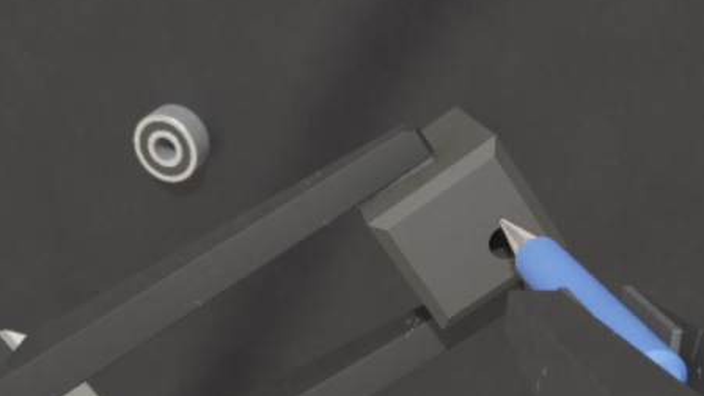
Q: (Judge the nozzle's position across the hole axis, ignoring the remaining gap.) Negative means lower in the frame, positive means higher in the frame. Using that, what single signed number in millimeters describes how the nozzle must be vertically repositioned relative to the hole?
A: -4 mm

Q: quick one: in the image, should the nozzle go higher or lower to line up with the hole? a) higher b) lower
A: b

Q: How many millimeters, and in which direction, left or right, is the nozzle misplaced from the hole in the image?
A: 1 mm, left
